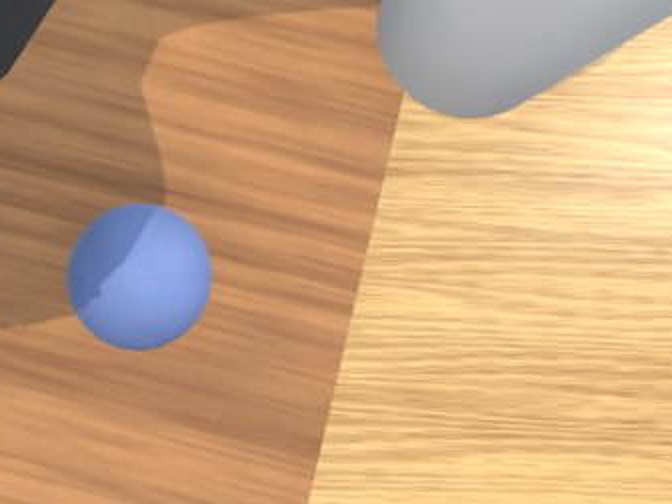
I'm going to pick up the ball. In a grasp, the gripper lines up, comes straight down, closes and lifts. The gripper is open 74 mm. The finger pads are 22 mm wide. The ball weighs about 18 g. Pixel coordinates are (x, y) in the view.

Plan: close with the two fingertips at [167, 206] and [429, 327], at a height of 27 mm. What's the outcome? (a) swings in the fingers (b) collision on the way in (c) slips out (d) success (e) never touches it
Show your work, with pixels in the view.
Way in: a finger hits the ball at [153, 228].
Answer: b
